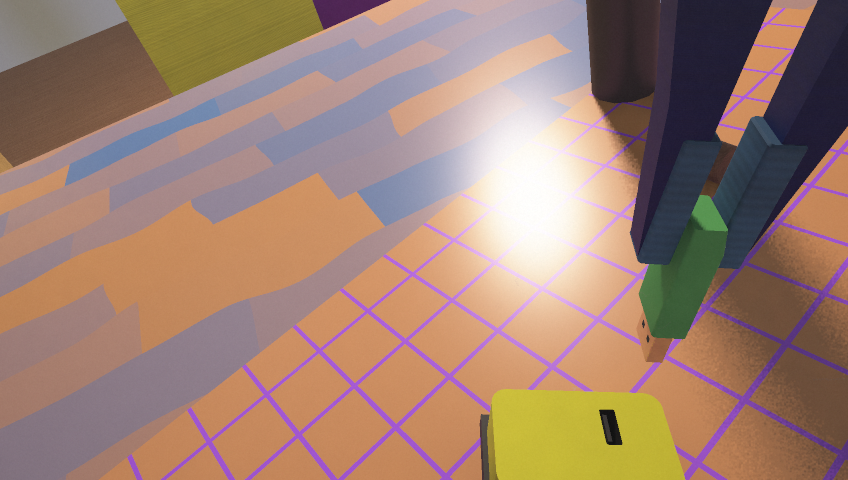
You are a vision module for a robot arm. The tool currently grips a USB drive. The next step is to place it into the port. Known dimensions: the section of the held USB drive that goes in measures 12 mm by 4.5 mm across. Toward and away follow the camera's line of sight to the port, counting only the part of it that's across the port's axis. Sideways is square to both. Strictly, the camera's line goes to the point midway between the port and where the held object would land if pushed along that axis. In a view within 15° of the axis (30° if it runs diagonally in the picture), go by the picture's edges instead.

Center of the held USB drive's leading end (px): (648, 345)
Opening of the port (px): (610, 426)
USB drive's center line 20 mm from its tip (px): (669, 294)
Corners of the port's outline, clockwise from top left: (598, 409), (614, 409), (623, 445), (606, 444)
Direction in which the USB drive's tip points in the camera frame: [0.00, 0.77, 0.64]
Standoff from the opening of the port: 43 mm
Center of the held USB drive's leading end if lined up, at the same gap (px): (646, 346)
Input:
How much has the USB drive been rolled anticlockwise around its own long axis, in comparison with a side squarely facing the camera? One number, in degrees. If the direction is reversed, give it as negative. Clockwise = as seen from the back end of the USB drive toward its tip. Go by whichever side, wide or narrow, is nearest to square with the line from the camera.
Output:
28
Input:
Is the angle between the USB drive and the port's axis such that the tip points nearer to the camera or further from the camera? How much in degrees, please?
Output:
2 degrees nearer
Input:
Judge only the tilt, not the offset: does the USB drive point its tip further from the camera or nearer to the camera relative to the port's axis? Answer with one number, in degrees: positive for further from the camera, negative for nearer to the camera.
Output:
-2
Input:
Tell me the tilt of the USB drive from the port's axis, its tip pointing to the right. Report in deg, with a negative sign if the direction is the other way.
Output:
1
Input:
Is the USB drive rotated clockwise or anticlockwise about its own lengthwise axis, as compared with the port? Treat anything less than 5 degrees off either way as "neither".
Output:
neither
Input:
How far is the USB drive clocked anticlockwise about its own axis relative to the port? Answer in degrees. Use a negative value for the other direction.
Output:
-3
